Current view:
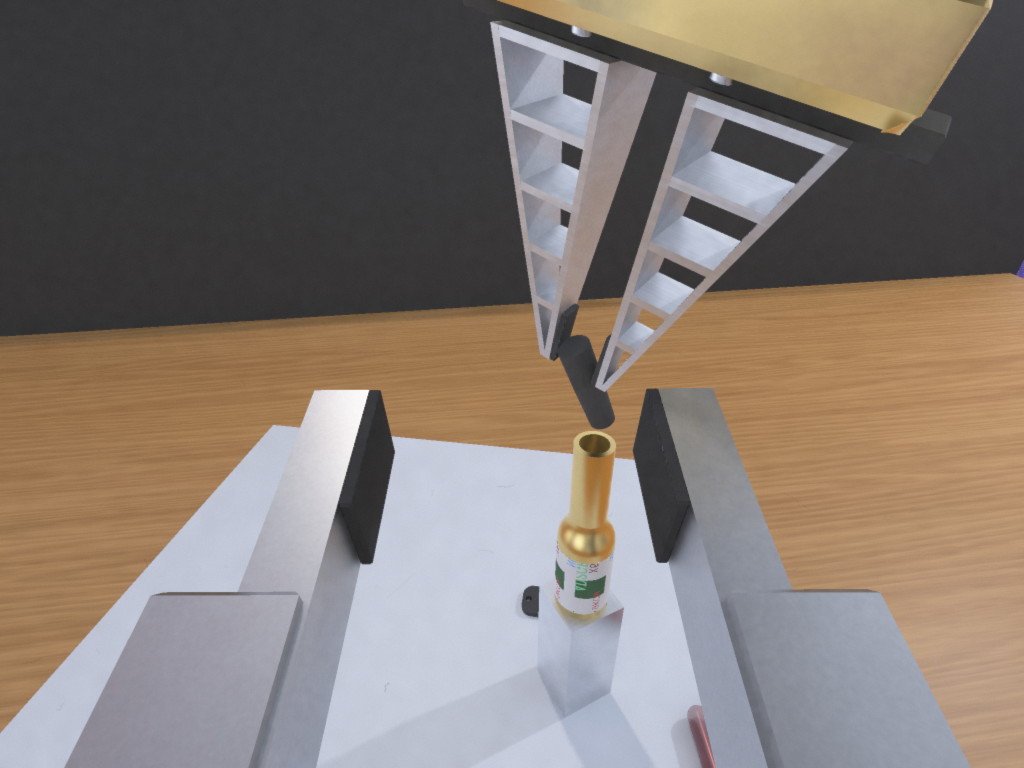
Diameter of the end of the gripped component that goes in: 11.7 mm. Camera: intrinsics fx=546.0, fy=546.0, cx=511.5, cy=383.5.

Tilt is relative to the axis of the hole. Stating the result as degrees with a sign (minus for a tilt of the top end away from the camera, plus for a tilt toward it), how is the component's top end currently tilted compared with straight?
+10°
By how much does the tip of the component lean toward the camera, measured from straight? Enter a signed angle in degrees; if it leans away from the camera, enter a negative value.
-10°
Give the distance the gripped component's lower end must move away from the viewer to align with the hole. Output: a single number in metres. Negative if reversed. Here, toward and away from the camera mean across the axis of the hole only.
-0.0043
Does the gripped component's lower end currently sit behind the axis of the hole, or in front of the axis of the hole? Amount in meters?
0.0043 m behind
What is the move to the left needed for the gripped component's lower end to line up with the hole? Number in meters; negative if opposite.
+0.0021
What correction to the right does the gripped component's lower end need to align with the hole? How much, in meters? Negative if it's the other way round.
-0.0021
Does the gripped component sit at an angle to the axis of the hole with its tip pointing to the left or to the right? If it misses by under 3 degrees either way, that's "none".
Right
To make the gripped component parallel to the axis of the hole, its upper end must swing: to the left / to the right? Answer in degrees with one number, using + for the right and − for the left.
+19
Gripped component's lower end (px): [602, 419]
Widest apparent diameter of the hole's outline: 32 px
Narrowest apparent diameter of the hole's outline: 20 px
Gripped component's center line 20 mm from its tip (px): [588, 383]
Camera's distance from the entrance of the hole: 22.3 cm
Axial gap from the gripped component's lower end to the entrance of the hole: 0.0090 m
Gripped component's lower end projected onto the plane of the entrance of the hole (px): [600, 437]
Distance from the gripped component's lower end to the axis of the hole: 0.0048 m
